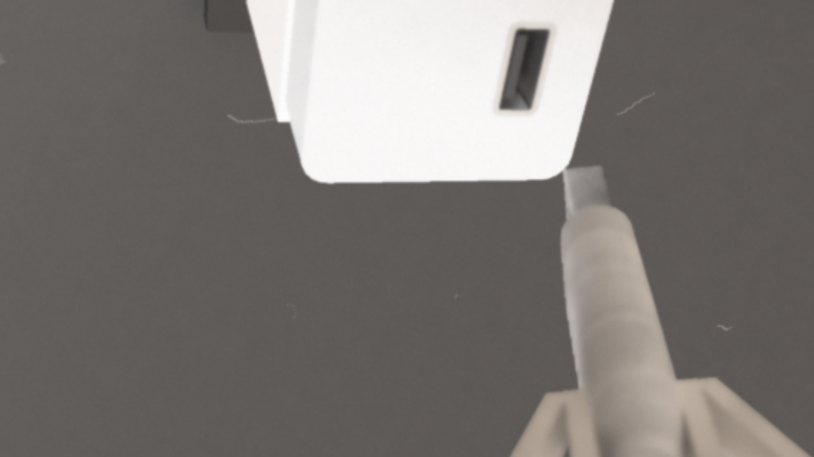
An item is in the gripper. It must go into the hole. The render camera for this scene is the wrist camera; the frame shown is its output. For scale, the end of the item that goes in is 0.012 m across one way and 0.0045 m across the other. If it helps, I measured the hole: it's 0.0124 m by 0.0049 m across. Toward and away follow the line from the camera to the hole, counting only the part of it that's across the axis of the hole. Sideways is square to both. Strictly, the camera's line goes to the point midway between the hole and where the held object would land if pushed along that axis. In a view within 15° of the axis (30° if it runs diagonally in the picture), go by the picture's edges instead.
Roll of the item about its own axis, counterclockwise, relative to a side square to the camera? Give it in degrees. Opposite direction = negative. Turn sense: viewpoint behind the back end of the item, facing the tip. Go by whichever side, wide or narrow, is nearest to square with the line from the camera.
-7.4

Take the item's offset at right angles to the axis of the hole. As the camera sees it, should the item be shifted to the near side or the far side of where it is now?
the near side

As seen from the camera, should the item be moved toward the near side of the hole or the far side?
near

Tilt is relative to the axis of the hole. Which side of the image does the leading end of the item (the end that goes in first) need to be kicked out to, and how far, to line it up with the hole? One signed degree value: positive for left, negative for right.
8.8°

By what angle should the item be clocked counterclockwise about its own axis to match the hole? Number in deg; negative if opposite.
-15.4

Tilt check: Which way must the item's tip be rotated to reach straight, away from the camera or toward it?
The tip must be rotated 14.6° toward the camera.

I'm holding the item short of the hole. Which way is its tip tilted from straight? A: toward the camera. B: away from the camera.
B

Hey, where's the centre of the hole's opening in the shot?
(523, 70)

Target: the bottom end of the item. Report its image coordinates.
(585, 212)

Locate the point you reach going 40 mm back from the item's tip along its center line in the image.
(637, 443)

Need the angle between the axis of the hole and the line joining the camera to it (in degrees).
35.6°

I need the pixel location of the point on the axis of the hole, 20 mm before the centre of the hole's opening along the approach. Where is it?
(576, 153)

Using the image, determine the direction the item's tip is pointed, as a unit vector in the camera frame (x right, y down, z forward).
[0.00, -0.49, 0.87]

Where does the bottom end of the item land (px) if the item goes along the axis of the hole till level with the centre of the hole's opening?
(517, 97)

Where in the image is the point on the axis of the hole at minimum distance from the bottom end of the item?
(594, 182)
